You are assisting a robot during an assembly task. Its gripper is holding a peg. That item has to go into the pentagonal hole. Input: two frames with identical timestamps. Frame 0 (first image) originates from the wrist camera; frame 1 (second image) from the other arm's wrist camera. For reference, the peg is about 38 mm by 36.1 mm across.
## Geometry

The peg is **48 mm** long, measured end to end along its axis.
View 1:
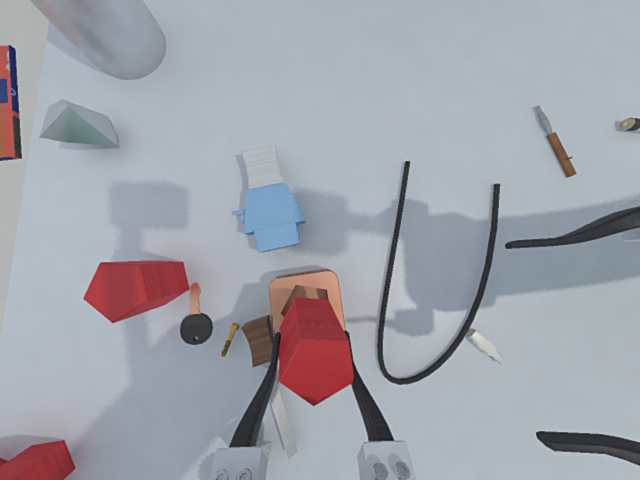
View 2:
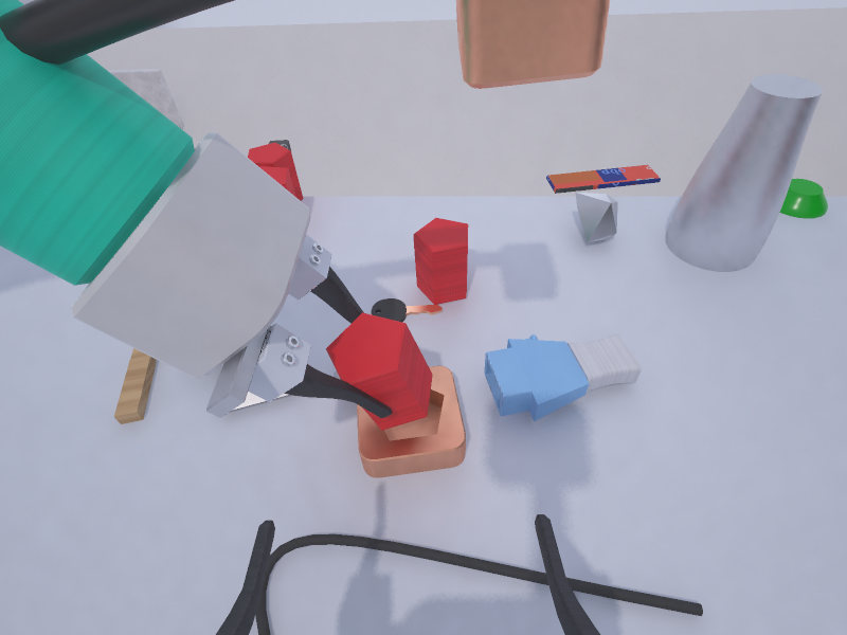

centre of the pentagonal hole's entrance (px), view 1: (307, 309)
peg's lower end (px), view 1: (308, 319)
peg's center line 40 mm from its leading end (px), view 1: (317, 359)
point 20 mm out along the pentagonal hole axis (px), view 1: (307, 316)
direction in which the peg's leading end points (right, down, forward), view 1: [-0.17, -0.16, 0.97]
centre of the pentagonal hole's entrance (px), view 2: (409, 409)
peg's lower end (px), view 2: (400, 396)
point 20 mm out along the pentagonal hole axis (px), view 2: (407, 387)
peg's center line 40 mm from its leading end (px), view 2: (372, 355)
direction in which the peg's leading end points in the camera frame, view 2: [0.27, 0.58, 0.77]
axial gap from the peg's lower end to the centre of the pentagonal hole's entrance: 13.5 mm
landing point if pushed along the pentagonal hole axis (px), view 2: (402, 410)
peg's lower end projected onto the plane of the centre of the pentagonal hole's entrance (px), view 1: (308, 314)

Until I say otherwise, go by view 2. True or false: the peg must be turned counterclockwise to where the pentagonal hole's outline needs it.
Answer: False

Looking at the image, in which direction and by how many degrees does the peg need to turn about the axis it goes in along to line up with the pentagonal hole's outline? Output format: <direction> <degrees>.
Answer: clockwise 2

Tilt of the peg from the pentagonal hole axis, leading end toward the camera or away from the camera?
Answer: away

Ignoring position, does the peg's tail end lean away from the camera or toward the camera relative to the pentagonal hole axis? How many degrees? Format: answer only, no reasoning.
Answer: toward, 5°

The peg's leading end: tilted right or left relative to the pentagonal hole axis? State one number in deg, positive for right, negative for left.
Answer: 14

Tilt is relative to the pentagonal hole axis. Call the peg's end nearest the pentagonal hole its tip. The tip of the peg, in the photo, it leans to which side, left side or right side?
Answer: right

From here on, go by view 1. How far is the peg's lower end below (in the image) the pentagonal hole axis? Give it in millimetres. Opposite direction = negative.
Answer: 4.0

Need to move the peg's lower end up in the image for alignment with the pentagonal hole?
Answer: yes
